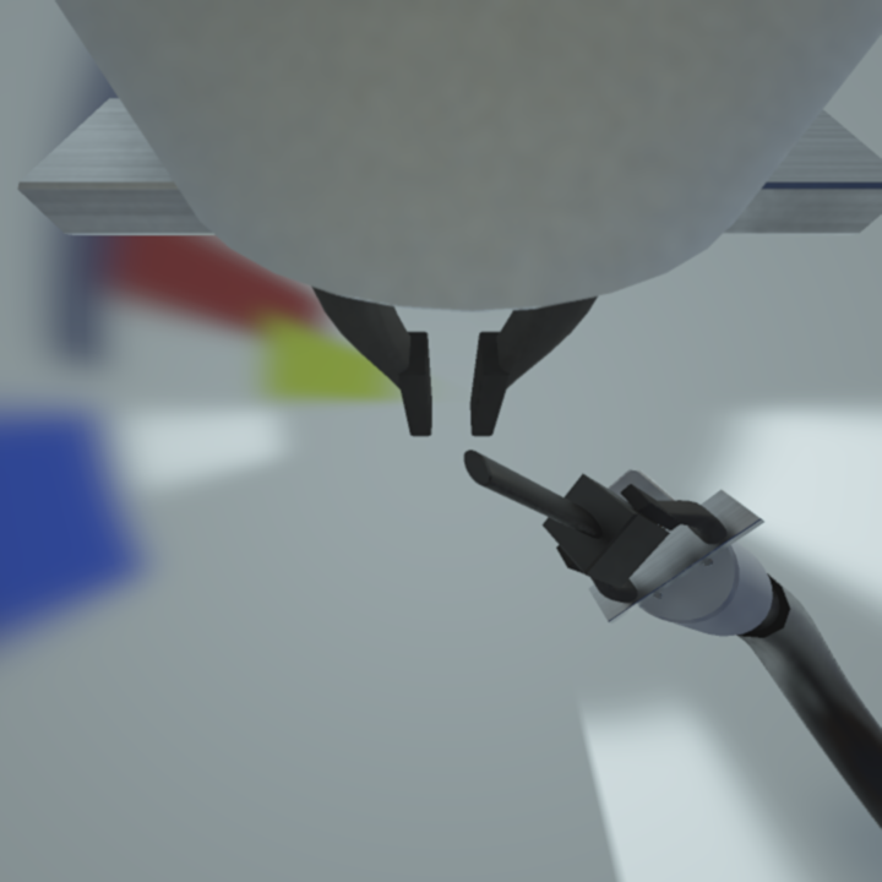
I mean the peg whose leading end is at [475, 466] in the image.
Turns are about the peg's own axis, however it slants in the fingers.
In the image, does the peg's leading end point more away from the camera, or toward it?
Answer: toward
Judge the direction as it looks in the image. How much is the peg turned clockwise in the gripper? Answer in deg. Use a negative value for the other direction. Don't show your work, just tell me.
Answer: -11
